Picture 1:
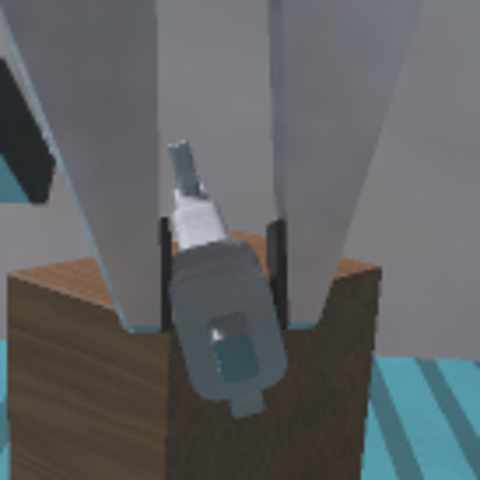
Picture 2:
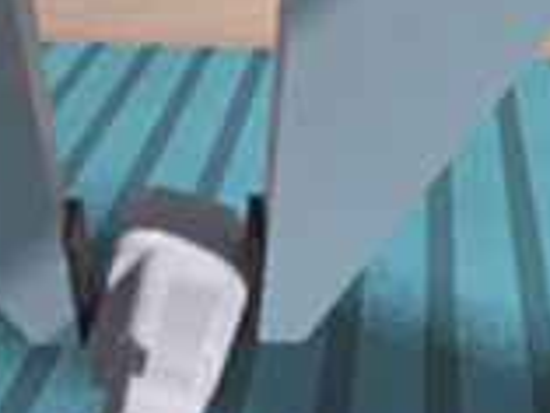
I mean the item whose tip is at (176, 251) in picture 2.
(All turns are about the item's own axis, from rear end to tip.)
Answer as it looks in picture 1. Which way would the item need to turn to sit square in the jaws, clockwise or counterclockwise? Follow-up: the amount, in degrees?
clockwise, 17°
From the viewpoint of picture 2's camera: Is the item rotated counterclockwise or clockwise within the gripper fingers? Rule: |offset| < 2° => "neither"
clockwise
